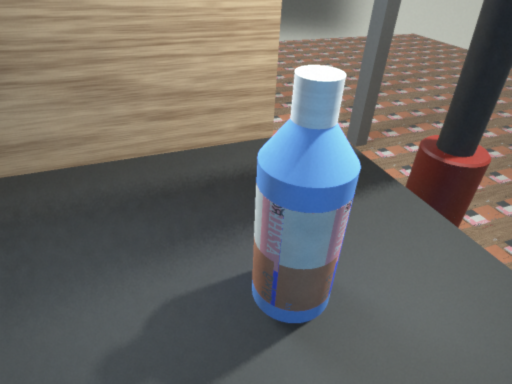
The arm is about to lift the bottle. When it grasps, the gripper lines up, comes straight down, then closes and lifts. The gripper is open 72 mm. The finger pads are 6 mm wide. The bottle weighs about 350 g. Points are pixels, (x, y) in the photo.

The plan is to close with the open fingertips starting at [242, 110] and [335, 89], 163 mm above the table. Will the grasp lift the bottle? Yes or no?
No
